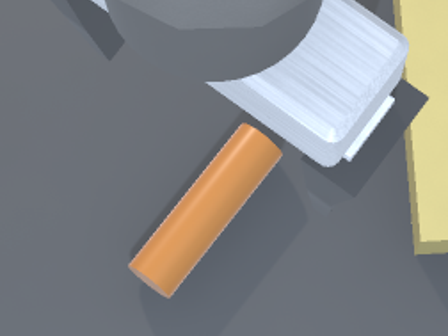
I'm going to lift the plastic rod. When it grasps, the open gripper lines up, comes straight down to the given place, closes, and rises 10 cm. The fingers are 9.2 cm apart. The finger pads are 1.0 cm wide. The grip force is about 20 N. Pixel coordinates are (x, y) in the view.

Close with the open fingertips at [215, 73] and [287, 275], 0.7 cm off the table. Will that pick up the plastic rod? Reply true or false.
true
